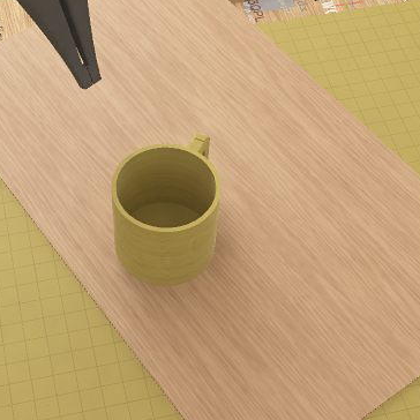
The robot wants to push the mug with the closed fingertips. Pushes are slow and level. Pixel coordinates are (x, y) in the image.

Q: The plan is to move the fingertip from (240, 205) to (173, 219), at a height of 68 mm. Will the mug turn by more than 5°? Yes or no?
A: Yes
